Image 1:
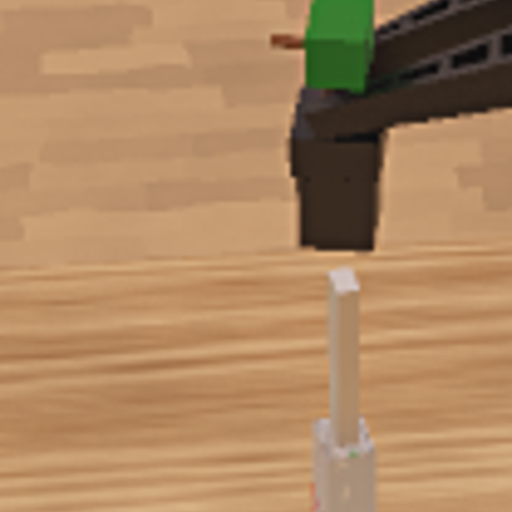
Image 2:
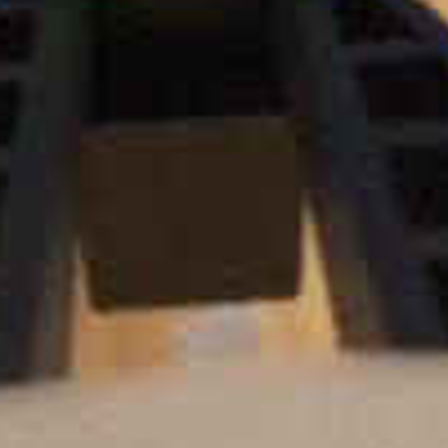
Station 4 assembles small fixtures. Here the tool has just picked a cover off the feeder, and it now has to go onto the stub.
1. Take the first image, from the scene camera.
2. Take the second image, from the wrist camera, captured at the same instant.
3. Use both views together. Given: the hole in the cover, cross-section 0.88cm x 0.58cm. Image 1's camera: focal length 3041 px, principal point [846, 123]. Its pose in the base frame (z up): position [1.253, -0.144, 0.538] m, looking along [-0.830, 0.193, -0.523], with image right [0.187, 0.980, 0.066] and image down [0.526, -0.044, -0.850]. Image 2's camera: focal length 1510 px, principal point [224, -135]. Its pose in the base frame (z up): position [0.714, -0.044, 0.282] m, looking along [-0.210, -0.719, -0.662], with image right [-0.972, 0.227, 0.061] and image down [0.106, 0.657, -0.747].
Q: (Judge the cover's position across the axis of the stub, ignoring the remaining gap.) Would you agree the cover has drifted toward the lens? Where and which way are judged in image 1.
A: Yes

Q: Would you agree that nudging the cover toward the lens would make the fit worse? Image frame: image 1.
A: Yes

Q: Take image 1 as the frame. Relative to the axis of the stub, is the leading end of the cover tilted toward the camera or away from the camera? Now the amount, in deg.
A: 0°

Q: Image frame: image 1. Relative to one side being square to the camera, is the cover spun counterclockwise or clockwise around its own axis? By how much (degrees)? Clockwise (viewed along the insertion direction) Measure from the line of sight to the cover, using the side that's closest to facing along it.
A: Clockwise, 7°

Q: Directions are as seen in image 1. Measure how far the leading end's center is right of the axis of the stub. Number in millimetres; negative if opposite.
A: -0.8

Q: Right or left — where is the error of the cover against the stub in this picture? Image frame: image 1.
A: Left

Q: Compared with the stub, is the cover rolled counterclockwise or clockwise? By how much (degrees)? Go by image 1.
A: Clockwise, 21°
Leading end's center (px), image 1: [340, 224]
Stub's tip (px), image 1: [344, 280]
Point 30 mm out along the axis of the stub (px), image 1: [344, 173]
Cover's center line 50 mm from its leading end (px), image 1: [339, 36]
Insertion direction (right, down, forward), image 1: [-0.10, 0.81, 0.58]
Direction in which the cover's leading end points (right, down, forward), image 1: [-0.10, 0.81, 0.58]
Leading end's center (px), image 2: [191, 229]
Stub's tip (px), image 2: [218, 329]
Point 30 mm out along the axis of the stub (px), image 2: [214, 154]
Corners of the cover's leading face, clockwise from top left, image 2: [86, 162], [286, 150], [304, 301], [86, 315]
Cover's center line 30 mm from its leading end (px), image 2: [181, 20]
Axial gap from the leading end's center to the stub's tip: 17.6 mm
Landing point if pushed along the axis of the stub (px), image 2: [195, 326]
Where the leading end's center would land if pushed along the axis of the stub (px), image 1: [340, 286]

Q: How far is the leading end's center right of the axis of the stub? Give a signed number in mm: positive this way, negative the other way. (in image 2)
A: -2.3

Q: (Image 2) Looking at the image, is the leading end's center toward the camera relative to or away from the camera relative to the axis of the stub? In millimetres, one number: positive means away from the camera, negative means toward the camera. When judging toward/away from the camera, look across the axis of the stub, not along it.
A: 0.5
